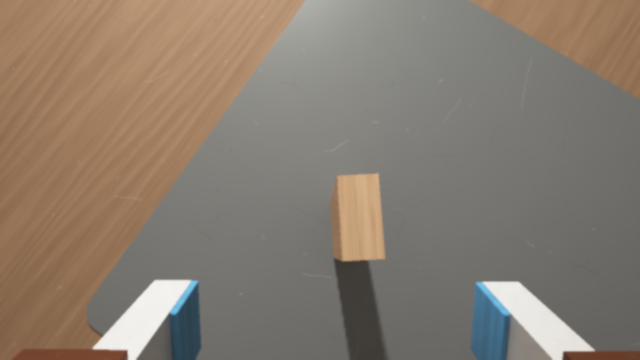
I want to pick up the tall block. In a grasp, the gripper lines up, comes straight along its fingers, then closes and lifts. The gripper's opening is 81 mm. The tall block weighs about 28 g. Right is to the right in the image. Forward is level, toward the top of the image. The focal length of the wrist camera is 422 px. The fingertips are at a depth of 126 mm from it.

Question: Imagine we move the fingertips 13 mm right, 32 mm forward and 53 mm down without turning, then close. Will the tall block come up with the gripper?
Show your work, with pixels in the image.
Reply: Open fingertips: (267, 218) and (454, 219)
Their height above the table: 66 mm
Way in: clear.
The fingers overlap it by 28 mm from their tips.
Width at the pads: 16 mm
Once gripped, the pads press on it head-on.
Weight: about 28 g
Center of mass: (351, 224)
The pads can hold that.
Answer: Yes

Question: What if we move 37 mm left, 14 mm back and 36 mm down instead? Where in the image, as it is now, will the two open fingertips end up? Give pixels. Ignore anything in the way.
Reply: (127, 338) and (342, 339)

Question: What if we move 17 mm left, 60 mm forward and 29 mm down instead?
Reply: (183, 142) and (392, 143)

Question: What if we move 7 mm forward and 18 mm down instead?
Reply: (215, 286) and (451, 287)

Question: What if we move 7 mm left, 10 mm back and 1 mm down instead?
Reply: (175, 348) and (450, 349)
